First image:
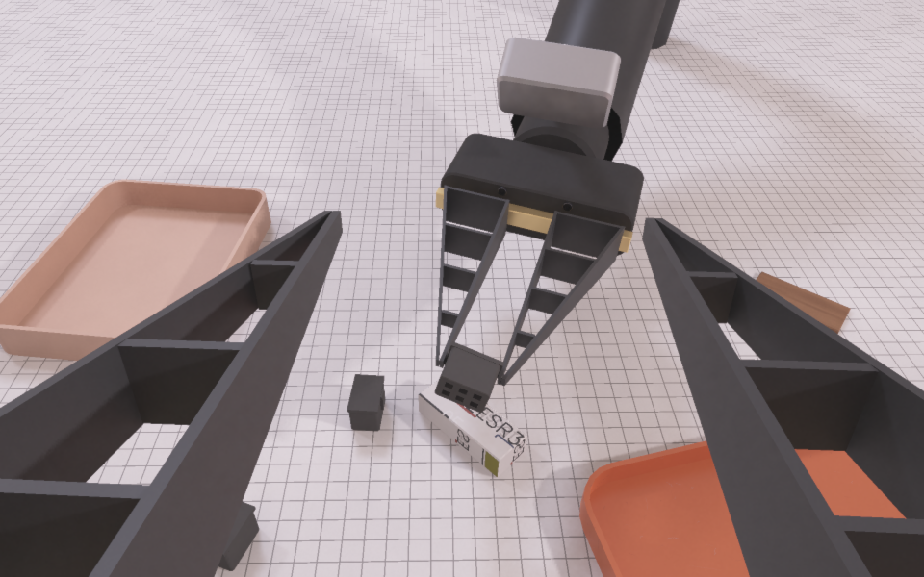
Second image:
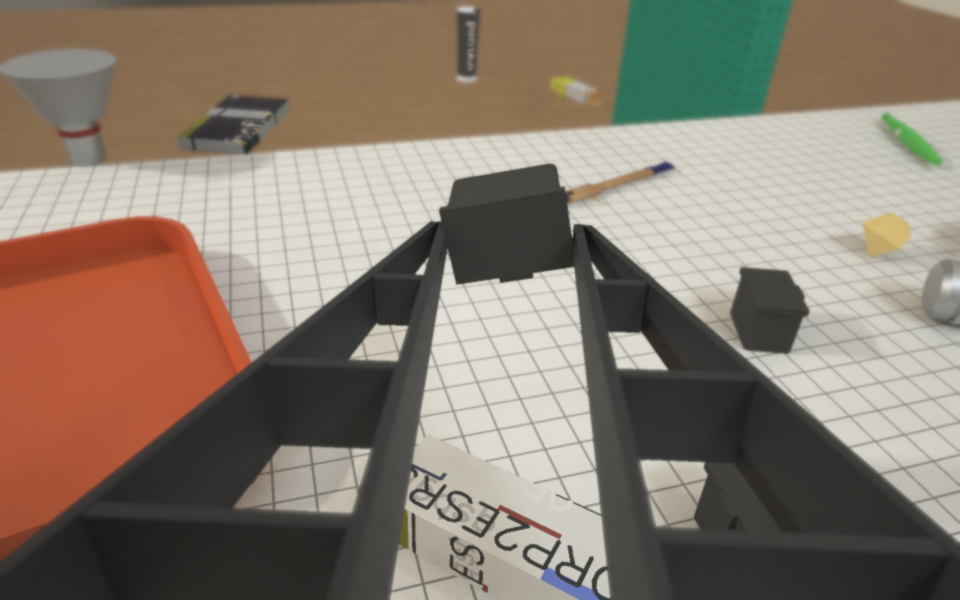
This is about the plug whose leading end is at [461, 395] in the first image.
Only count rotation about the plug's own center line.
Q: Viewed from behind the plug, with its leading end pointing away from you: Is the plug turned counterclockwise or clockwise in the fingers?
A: Counterclockwise

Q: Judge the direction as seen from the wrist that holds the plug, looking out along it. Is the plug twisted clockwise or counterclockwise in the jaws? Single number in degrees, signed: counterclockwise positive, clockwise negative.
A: 11.3
